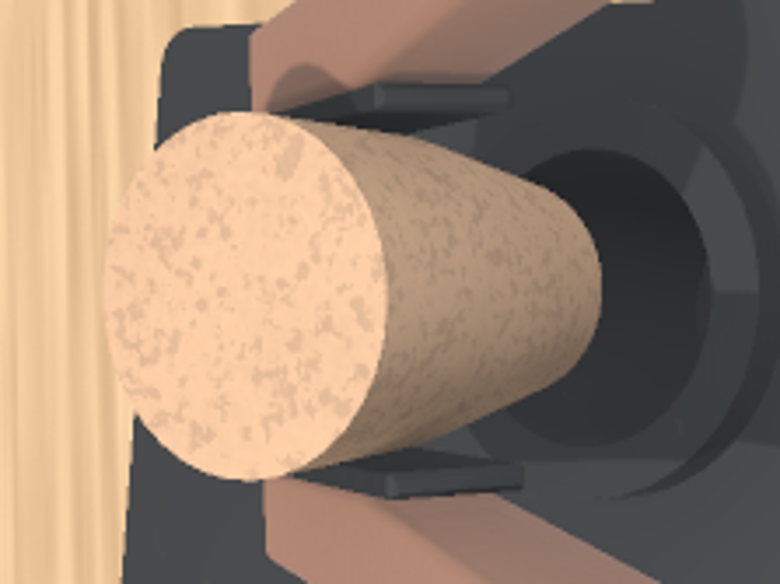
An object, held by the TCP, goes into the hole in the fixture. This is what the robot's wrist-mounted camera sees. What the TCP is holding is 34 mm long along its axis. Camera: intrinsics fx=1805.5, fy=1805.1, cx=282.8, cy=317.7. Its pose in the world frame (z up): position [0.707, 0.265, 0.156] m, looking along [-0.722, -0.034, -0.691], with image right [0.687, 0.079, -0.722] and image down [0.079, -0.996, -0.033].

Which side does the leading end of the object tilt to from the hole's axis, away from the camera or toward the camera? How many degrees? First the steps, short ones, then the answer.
If it were straight, the object would be seen about 39° from end-on
It's seen about 31° from end-on
Its rear end leans 39 - 31 = 8° toward the camera, so its leading end points away from the camera
Answer: Away, 8°
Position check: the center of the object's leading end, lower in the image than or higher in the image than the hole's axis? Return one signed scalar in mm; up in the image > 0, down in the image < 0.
0.4
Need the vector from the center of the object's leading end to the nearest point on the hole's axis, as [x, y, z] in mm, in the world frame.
[5.7, -0.3, 0.0]
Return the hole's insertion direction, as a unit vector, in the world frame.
[0.00, 0.00, -1.00]
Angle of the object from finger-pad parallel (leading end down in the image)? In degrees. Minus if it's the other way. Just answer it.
0
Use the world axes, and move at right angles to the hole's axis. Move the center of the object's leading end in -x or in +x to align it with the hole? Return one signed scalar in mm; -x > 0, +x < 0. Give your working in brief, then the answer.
Move down in the image ≈ 0.4 mm, along [0.01, -1.00, 0.00]
Move away from the camera ≈ -5.7 mm, along [-1.00, -0.01, 0.00]
x: 0.4 × 0.01 + -5.7 × -1.0 = 5.7 mm
Answer: -5.7
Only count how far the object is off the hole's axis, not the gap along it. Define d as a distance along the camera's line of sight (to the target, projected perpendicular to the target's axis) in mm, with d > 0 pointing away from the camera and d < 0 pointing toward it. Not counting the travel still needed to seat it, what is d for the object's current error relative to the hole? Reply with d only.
5.7
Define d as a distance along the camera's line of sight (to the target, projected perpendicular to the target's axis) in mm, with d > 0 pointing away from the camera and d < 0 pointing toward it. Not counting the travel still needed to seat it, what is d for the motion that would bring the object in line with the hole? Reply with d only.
-5.7
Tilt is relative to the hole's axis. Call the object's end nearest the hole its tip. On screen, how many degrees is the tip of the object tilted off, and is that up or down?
3°, up
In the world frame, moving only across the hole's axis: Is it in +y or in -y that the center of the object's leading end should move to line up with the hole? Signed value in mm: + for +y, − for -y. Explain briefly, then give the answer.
Move down in the image ≈ 0.4 mm, along [0.01, -1.00, 0.00]
Move away from the camera ≈ -5.7 mm, along [-1.00, -0.01, 0.00]
y: 0.4 × -1.0 + -5.7 × -0.01 = -0.3 mm
Answer: -0.3
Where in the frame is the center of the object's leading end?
[506, 287]
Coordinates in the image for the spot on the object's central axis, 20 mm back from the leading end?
[360, 292]
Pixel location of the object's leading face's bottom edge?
[501, 394]
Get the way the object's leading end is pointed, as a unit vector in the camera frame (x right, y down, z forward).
[0.62, -0.03, 0.78]
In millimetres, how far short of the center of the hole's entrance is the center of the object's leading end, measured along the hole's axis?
2.5 mm
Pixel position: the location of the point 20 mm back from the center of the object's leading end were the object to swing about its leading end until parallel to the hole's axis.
[330, 275]
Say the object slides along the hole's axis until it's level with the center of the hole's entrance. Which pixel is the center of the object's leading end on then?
[525, 289]
